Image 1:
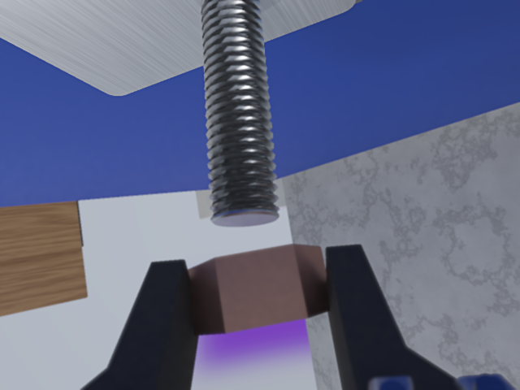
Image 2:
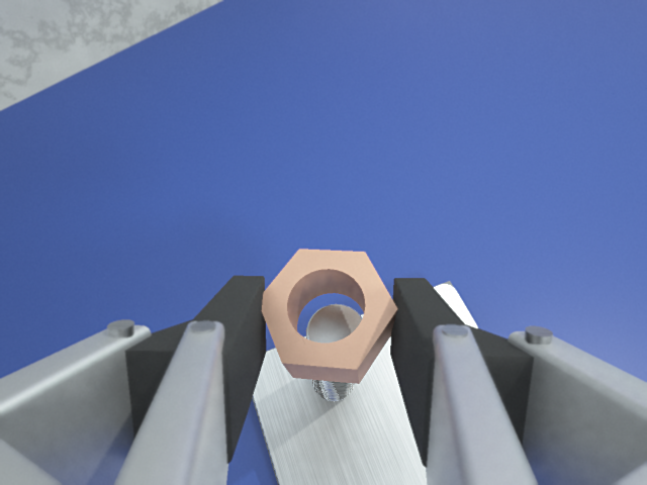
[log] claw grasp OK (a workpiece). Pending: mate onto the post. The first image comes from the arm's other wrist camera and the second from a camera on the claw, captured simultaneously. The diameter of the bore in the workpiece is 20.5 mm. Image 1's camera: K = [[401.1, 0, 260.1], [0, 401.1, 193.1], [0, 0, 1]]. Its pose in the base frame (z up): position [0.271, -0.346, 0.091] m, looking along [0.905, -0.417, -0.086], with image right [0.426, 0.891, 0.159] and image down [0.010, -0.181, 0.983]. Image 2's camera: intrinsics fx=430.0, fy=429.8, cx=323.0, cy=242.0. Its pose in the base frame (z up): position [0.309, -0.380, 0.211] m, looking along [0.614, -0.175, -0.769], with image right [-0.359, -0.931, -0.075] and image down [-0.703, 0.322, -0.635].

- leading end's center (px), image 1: (253, 257)
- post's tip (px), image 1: (245, 221)
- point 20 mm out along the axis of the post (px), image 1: (250, 294)
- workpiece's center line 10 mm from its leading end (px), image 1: (260, 295)
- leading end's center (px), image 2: (331, 325)
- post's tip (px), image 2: (336, 331)
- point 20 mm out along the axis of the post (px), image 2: (338, 309)
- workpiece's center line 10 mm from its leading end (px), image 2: (328, 313)
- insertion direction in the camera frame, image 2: [0.01, 0.49, 0.87]
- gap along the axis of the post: 10.5 mm
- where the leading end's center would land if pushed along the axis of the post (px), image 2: (331, 336)
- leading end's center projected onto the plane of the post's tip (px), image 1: (251, 219)

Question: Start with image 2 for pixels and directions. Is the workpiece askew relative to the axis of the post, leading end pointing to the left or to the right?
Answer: right

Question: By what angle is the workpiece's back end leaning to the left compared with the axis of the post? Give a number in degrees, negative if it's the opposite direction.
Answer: 6

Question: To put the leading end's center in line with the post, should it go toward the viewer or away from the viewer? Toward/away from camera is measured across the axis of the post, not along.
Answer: away

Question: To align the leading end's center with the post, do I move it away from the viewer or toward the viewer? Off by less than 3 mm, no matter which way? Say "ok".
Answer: ok

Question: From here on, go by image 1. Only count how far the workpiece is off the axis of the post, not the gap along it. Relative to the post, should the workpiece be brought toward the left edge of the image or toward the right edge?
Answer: It should be brought toward the left edge.

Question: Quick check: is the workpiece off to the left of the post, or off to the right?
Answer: It's off to the right.
